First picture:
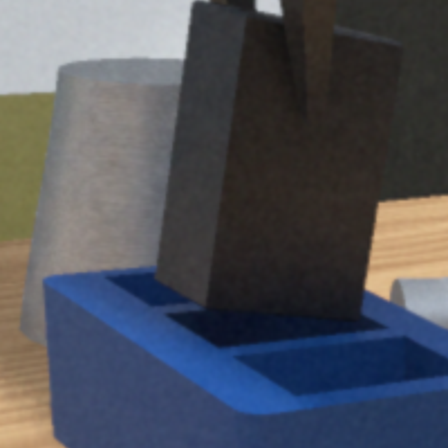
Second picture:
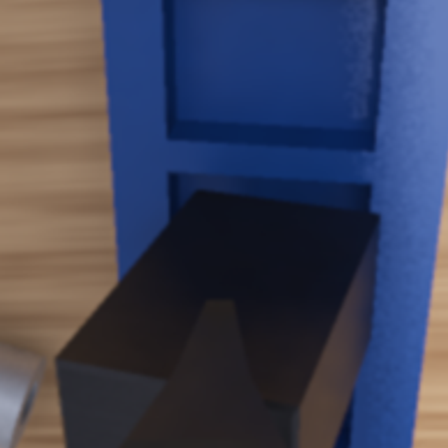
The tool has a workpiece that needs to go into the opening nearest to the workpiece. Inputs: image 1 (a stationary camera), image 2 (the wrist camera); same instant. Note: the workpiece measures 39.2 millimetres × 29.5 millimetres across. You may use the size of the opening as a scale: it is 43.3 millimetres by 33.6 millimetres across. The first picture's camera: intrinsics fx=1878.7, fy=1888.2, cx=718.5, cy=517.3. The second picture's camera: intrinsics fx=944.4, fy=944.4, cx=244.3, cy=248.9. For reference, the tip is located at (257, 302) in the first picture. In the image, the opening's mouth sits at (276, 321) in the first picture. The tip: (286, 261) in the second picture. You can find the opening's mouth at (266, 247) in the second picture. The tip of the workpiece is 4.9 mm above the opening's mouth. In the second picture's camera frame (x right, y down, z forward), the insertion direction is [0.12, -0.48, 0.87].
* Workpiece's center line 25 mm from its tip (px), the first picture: (272, 198)
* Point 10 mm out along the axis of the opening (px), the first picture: (275, 280)
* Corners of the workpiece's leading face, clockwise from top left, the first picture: (159, 283), (303, 296), (354, 322), (206, 310)
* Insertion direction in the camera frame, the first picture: [-0.06, 0.94, 0.35]
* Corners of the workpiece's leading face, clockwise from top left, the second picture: (202, 191), (377, 215), (368, 330), (205, 302)
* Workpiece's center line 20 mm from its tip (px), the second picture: (259, 309)
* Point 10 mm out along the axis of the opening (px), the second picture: (261, 270)
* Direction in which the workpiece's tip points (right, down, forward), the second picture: [0.30, -0.46, 0.84]
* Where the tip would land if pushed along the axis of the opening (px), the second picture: (288, 250)
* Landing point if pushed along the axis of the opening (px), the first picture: (257, 323)
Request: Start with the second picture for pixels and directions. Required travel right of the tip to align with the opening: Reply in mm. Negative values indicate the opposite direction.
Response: -5
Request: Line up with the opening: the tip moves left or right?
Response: Left
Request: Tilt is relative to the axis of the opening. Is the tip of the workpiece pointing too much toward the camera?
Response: Yes
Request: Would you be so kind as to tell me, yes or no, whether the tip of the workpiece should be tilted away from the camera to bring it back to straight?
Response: Yes
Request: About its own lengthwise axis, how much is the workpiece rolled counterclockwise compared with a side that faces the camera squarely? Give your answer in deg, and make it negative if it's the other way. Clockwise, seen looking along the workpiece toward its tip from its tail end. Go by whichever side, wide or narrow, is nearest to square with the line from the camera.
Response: 24
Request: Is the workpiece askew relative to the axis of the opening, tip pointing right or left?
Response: Right
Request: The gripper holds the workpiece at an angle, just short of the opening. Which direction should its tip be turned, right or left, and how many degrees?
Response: Left, 10 degrees
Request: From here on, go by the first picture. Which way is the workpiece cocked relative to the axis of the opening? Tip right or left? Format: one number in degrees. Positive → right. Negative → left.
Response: -9
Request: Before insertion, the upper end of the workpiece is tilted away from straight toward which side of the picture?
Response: Right
